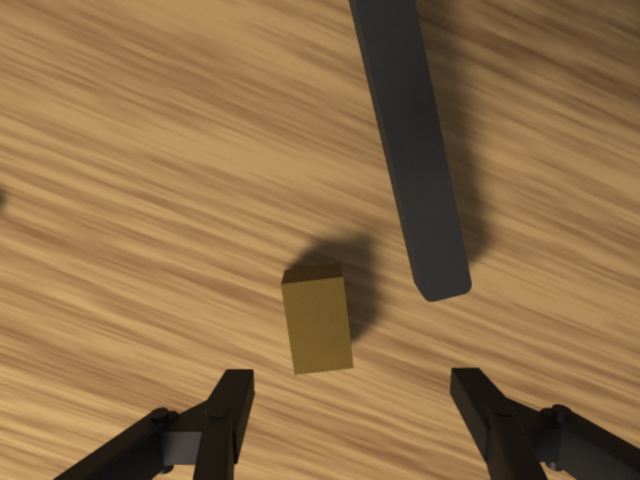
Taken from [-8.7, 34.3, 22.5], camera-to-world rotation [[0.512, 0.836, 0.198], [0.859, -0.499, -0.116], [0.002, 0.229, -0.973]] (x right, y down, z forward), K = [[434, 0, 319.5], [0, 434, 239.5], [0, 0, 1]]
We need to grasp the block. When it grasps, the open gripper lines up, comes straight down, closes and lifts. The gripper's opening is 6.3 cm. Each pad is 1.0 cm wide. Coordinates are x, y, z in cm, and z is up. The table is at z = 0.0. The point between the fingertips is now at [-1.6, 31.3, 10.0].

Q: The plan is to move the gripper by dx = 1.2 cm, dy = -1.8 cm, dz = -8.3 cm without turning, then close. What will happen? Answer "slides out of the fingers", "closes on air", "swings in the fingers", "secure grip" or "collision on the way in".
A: secure grip

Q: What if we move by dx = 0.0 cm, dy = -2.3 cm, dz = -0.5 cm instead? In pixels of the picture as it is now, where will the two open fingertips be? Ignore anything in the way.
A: [200, 404] and [386, 403]

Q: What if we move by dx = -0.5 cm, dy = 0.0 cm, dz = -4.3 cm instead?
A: [263, 317] and [414, 315]

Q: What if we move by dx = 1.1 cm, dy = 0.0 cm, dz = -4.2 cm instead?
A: [281, 348] and [431, 347]

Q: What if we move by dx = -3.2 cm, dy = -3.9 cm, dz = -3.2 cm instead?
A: [137, 320] and [299, 319]

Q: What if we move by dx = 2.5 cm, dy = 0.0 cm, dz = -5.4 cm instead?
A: [301, 360] and [440, 359]

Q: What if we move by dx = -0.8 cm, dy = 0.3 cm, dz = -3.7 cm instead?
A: [264, 313] and [421, 312]
